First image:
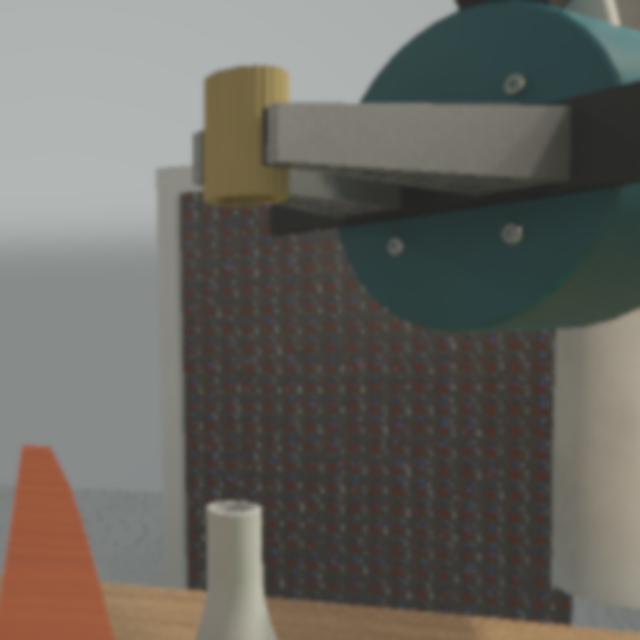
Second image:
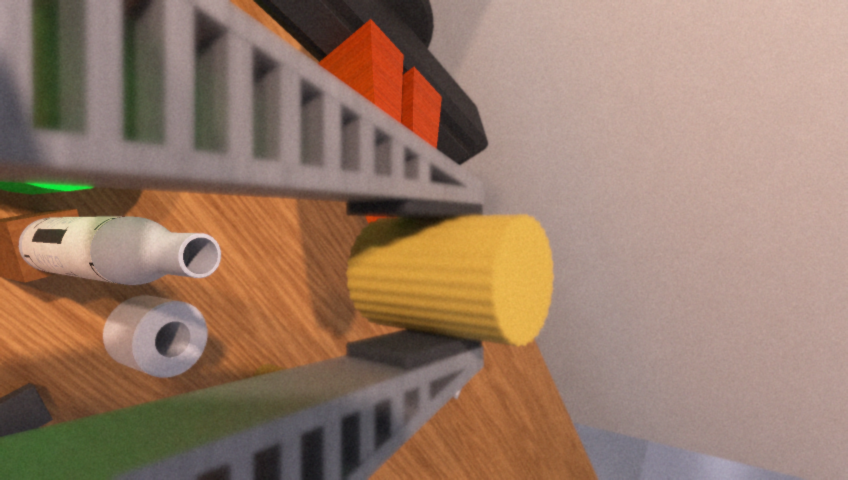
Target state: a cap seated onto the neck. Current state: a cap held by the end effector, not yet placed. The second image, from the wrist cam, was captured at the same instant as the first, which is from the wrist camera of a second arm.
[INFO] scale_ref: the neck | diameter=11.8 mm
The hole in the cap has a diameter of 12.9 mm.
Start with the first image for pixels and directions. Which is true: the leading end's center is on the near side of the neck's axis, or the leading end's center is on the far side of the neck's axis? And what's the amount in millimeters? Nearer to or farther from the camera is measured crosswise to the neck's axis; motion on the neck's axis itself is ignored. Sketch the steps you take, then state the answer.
The first image: leading end at (245, 199), neck at (233, 507)
The second image: leading end at (386, 270), neck at (200, 255)
Let g be the gap along the axis, d the offset away from the first image's camera, and s the offset to the right in the first image
s ≈ 3.9 mm
In the first image it looks 67.9 mm out along the axis: 0.97 g + 0.23 d = 67.9
In the second image it looks 0.2 mm across the axis (down is positive): 0.83 d - 0.55 s = 0.2
Solving: g = 69.3 mm, d = 2.8 mm
=> far side, 2.8 mm
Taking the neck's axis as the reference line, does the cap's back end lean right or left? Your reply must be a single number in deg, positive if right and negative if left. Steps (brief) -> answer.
Leading end at (245, 199)
20 mm back along its center line: (245, 109)
If it were straight, that would be at (244, 109)
The difference has a component of 1.7 px right
At about 4.64 px/mm, that's 1.7 / 4.64 = 0.4 mm
Its back end leans asin(0.4 / 20) = 1° that way, so its leading end points left
=> 1
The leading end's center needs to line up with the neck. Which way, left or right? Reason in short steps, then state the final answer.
Leading end at (245, 199), neck at (233, 507)
Gap along the axis ≈ 69.1 mm
Pushed straight on, it lands at (250, 505)
Its miss has a component of 17.6 px right
Scale that way ≈ 4.53 px/mm
Offset = 17.6 / 4.53 = 3.9 mm
=> left
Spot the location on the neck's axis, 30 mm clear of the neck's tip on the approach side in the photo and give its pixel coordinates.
(230, 375)
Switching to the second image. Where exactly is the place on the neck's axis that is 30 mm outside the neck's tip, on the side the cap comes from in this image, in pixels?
(271, 261)
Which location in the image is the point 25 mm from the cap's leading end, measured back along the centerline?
(514, 279)
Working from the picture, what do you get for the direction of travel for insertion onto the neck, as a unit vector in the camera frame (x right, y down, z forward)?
[-0.79, -0.02, 0.61]
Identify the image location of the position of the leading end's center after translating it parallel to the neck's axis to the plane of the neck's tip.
(183, 255)
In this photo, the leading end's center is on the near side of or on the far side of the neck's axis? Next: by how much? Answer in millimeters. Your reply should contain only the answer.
near side, 4.8 mm
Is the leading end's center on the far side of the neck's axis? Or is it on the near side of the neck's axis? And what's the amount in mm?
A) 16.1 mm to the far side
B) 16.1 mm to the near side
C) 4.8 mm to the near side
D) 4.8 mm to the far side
C
